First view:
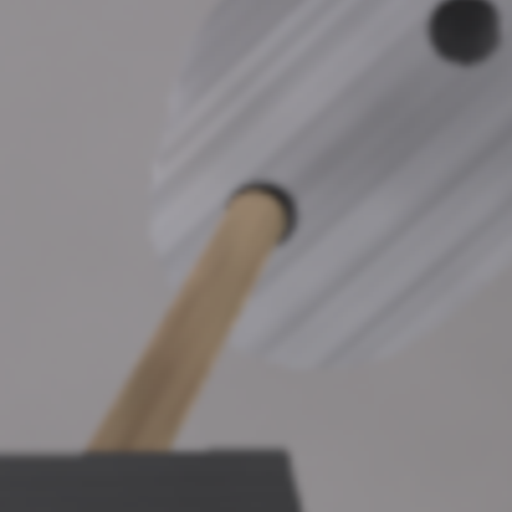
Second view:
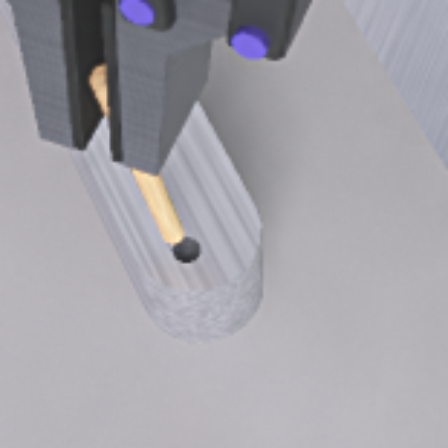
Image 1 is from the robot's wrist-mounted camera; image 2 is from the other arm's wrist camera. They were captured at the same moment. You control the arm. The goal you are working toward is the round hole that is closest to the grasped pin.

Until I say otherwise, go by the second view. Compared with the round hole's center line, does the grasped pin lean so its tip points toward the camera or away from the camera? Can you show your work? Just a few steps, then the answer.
If it were straight, the grasped pin would be seen about 28° from end-on
It's seen about 21° from end-on
Its tail end leans 28 - 21 = 7° toward the camera, so its tip points away from the camera
So: Away
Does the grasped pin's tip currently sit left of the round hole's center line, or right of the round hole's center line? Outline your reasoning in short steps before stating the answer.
Tip at (173, 233), round hole at (187, 250)
Gap along the axis ≈ 6.0 mm
Pushed straight in, it lands at (175, 247)
Its miss has a component of 10.9 px left
Scale that way ≈ 5.38 px/mm
Offset = 10.9 / 5.38 = 2.0 mm
So: Left
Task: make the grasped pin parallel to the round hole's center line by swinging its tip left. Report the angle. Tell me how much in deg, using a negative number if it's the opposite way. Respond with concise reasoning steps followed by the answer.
Tip at (173, 233)
50 mm back along its center line: (125, 126)
If it were straight, that would be at (150, 85)
The difference has a component of 30.1 px left
At about 6.52 px/mm, that's 30.1 / 6.52 = 4.6 mm
Its tail end leans asin(4.6 / 50) = 5° that way, so its tip points right
So: 5
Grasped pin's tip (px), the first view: (255, 219)
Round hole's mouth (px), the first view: (262, 215)
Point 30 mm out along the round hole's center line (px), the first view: (242, 409)
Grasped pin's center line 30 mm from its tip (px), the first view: (150, 410)
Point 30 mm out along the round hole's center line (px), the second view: (175, 170)
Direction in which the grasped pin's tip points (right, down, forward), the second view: [0.08, 0.35, 0.93]
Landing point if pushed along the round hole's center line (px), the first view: (258, 187)
